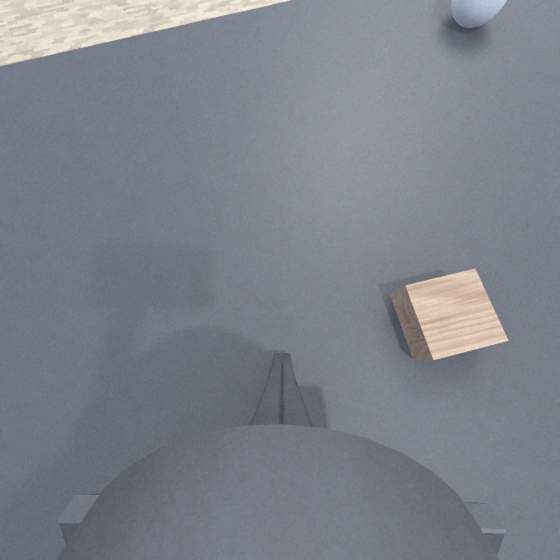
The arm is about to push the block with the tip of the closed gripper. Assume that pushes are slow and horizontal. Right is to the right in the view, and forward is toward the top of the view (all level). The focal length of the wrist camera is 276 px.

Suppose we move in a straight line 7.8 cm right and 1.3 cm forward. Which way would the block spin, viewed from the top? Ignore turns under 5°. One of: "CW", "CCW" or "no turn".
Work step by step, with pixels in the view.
The push goes from (282, 356) to (432, 330).
In the view, it goes mostly right.
The center of mass is at (443, 315). Projected to the push's height, it's at (438, 316).
The push's line passes below the center of mass.
Pushing right, below the center of mass, turns it counterclockwise.
Answer: CCW

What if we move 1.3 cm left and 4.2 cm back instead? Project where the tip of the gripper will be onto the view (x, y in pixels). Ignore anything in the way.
(254, 448)

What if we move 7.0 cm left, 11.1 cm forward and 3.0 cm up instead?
(146, 133)
